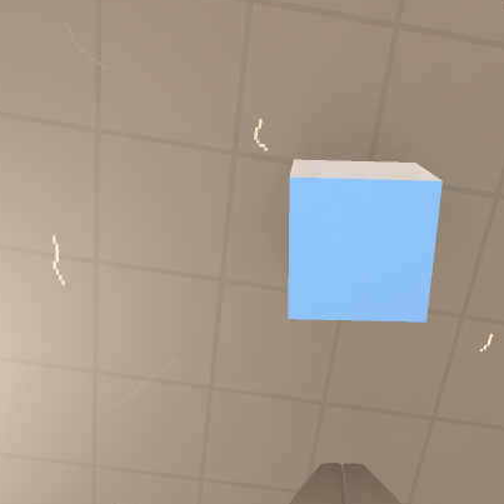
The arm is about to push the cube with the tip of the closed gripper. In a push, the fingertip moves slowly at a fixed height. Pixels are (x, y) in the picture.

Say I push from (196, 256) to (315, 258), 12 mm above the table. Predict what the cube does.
It slides, and turns counterclockwise by about 20° (seen from above).
